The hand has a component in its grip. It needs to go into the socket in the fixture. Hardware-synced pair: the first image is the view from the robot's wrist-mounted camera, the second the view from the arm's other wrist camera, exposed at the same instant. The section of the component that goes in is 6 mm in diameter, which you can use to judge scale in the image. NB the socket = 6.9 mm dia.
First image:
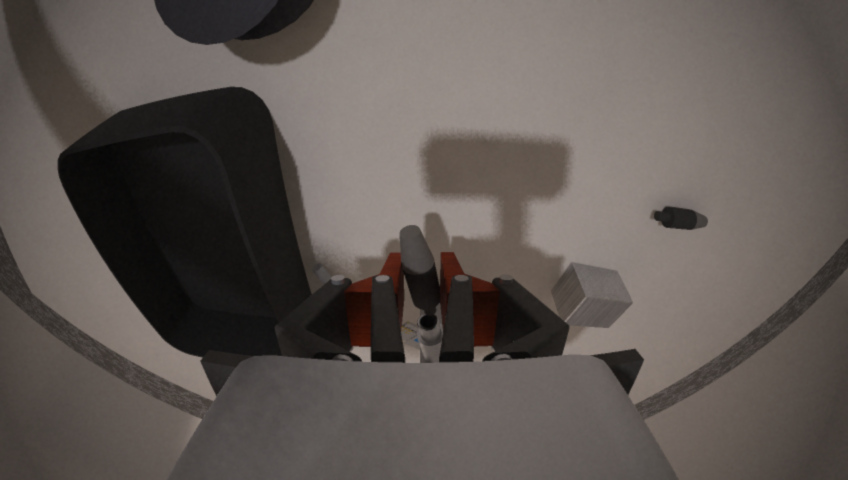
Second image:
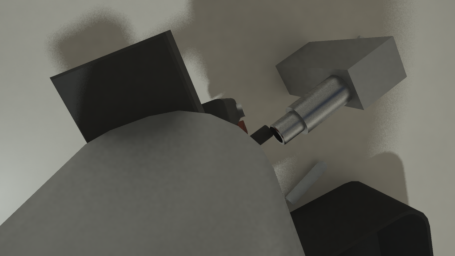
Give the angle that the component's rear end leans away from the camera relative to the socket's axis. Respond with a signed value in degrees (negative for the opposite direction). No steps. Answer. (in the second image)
0.0
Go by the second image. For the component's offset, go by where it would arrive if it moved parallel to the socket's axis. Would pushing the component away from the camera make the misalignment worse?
Yes
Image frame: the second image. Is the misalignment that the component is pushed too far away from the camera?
Yes
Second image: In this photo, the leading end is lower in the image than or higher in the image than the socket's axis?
Higher
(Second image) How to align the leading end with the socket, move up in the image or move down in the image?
Down
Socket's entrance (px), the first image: [427, 321]
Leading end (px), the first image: [430, 310]
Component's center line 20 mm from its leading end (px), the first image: [423, 283]
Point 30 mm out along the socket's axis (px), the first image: [415, 278]
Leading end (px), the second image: [268, 130]
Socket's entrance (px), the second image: [276, 135]
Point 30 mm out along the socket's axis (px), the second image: [219, 178]
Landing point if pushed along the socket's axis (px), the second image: [269, 130]
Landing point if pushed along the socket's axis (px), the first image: [430, 311]
